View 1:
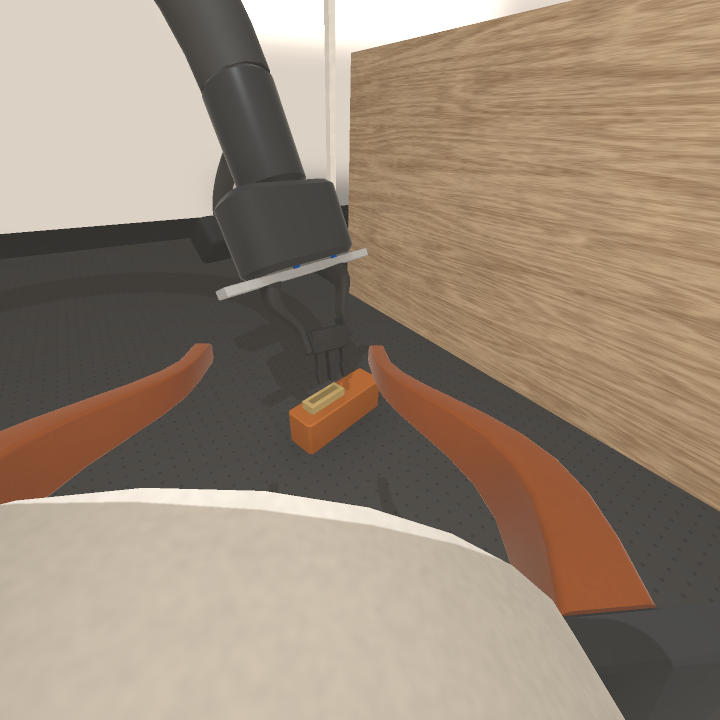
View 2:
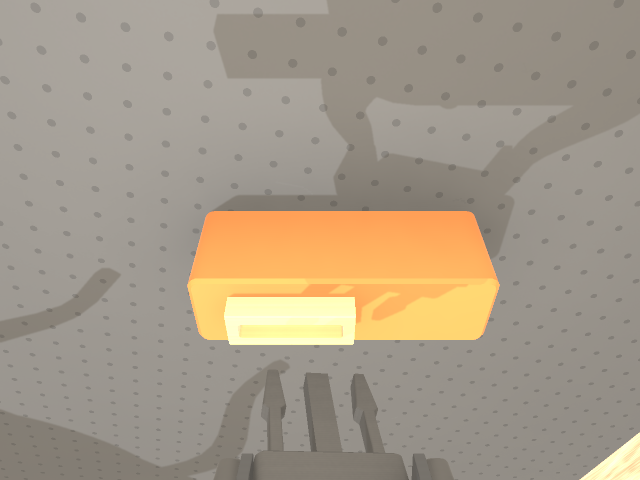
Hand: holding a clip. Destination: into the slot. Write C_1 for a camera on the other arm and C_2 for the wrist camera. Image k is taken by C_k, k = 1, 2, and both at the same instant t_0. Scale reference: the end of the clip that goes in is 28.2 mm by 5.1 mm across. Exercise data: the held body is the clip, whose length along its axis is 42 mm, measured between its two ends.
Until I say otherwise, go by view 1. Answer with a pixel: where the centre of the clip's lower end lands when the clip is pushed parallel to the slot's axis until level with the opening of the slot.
(332, 392)
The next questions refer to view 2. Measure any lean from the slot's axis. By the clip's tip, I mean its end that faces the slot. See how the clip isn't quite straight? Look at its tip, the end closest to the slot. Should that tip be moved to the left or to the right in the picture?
Right
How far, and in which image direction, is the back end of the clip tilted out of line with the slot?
6° to the right
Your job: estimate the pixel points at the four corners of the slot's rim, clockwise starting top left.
(237, 325), (343, 325), (342, 338), (239, 338)
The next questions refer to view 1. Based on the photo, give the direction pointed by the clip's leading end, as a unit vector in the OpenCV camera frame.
[0.06, 0.94, 0.33]
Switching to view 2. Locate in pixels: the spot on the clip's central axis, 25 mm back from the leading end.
(327, 460)
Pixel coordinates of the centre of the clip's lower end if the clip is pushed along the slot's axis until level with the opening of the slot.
(315, 339)
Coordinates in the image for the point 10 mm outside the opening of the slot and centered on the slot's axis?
(289, 362)
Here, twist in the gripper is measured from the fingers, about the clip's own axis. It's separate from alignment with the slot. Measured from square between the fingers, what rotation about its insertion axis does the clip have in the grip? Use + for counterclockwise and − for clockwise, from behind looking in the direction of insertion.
-10°
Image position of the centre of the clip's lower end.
(315, 379)
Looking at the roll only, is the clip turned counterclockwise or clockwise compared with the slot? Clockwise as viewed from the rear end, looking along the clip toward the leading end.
Clockwise
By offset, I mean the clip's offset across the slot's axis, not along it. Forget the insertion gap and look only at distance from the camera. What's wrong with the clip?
Too far from the camera.
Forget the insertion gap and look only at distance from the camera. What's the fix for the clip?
Move it toward the camera.
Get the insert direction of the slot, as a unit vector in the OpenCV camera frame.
[0.00, -0.66, 0.75]
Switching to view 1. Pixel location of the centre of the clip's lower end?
(332, 379)
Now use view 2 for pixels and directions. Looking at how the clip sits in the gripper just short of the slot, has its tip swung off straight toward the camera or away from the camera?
Its tip has swung 14° away from the camera.
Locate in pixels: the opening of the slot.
(290, 331)
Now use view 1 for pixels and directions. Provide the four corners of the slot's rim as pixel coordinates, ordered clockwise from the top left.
(307, 400), (334, 384), (338, 387), (312, 404)
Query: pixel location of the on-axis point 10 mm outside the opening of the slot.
(323, 384)
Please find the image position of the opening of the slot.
(323, 394)
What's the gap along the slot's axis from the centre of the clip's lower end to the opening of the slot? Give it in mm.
12.9 mm
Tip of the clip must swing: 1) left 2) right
1
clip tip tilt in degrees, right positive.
4
